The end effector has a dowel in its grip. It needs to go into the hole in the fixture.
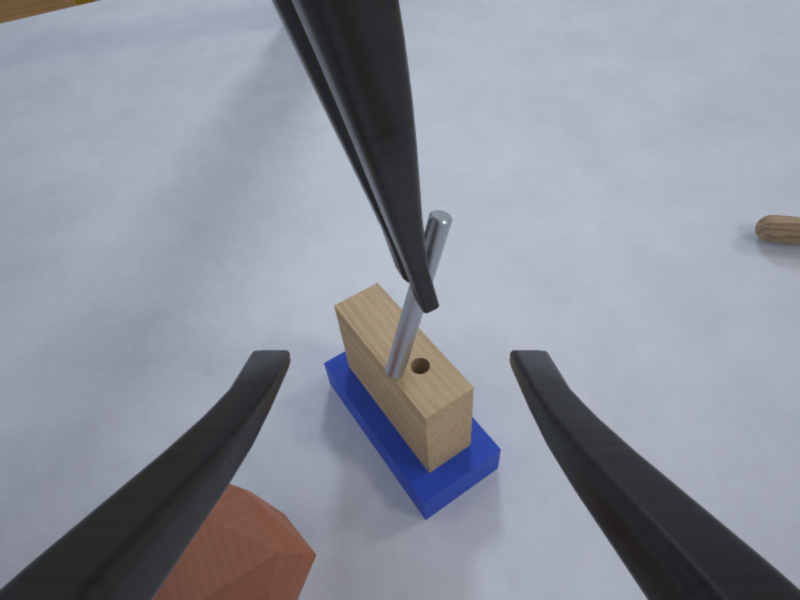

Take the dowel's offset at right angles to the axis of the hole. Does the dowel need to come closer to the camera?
No.
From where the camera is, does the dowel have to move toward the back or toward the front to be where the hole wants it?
back
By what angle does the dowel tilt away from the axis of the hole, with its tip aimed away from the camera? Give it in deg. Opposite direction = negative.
-9
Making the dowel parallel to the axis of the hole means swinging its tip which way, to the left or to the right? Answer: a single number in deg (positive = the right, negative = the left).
17
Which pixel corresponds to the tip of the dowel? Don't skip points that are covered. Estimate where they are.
(394, 372)
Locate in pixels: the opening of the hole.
(420, 365)
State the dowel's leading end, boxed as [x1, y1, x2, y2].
[386, 366, 402, 378]
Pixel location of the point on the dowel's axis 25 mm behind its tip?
(411, 315)
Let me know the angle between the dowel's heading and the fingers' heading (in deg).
29
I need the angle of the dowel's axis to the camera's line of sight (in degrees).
45
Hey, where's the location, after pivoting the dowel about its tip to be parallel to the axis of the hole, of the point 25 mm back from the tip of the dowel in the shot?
(387, 324)
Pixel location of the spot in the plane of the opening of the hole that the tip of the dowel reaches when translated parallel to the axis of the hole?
(394, 375)
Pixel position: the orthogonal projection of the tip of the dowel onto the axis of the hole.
(420, 363)
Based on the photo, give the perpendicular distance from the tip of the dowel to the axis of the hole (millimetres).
9.1
